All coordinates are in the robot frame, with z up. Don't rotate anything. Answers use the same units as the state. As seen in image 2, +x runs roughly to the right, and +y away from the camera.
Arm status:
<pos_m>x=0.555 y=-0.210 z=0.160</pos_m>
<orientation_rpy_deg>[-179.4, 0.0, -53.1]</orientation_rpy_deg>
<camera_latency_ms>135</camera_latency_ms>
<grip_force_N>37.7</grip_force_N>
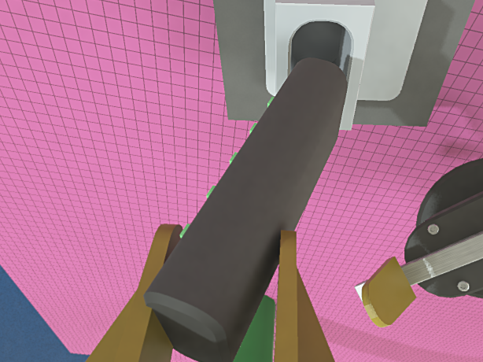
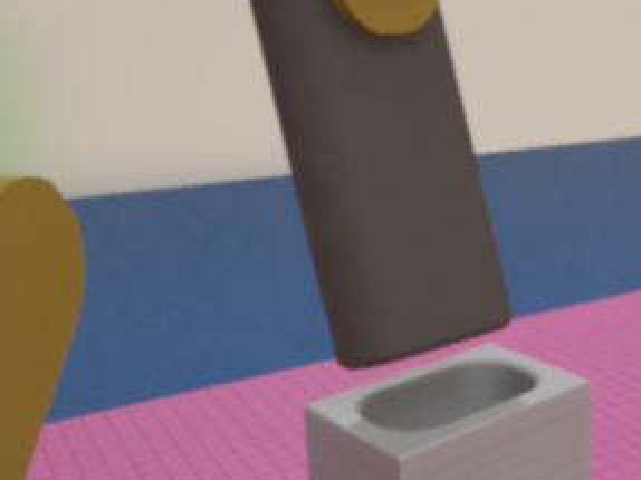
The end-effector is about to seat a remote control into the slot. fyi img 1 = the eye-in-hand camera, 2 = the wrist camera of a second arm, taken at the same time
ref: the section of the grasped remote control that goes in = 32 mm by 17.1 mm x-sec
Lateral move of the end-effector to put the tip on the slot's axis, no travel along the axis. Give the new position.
x=0.558 y=-0.208 z=0.160
